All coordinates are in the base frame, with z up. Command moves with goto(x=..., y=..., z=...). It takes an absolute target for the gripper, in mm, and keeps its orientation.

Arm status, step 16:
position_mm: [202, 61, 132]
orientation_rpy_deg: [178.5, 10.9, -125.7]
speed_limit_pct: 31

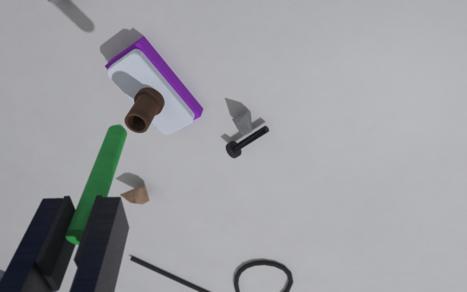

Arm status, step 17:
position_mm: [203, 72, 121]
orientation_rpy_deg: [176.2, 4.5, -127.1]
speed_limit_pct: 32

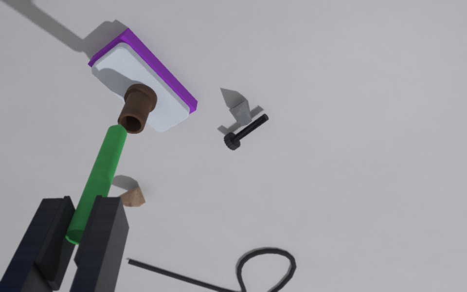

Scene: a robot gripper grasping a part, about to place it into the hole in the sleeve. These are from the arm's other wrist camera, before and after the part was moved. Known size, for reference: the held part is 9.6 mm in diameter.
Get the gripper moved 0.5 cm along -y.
goto(x=203, y=67, z=121)
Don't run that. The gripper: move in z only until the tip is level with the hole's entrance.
goto(x=203, y=72, z=118)
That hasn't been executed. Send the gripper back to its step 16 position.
goto(x=202, y=61, z=132)
